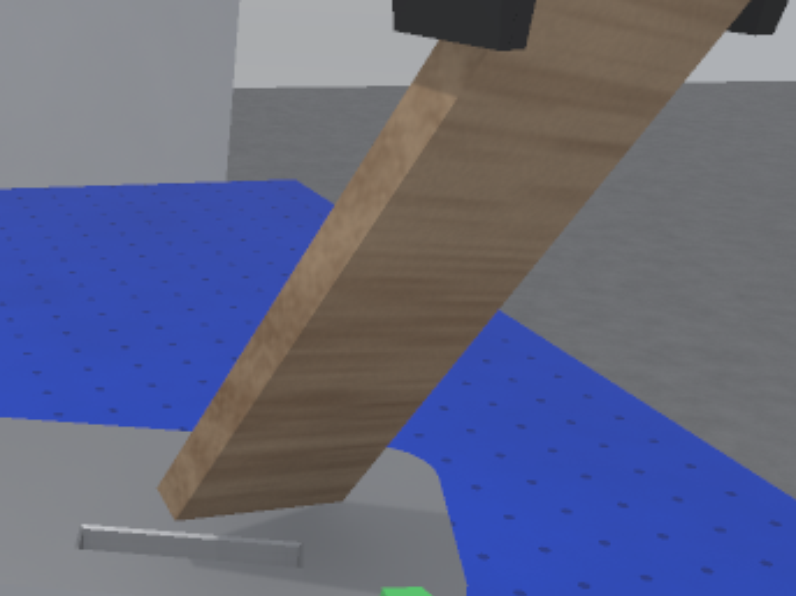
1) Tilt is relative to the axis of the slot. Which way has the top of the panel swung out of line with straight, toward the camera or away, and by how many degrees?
Toward the camera, 16°
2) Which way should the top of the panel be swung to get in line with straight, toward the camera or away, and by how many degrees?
Away from the camera, 16°
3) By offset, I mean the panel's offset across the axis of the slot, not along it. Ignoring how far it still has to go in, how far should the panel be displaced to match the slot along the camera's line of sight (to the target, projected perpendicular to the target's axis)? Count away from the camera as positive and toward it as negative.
-5.1 mm
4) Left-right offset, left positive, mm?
-9.0 mm
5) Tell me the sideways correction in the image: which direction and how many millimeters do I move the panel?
Left, 9.0 mm
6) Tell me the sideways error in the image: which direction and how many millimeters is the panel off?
Right, 9.0 mm
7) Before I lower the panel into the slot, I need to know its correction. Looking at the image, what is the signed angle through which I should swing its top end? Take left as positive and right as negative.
23°
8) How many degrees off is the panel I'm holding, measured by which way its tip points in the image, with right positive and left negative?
-23°
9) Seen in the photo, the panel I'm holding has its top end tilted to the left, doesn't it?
No
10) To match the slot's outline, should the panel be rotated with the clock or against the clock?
with
